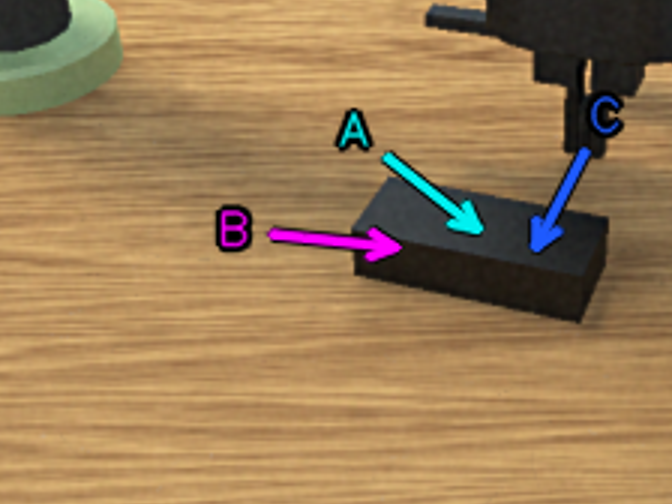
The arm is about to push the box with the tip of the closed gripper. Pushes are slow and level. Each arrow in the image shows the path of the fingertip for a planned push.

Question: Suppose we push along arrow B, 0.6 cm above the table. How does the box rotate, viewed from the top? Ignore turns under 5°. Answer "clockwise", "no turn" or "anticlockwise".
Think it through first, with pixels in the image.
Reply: The push goes from (273, 234) to (395, 247).
In the image, it goes mostly right.
The center of mass is at (480, 246). Projected to the push's height, it's at (480, 256).
The push's line passes through the center of mass.
Pushing right, through the center of mass, slides it with almost no turn.
Answer: no turn
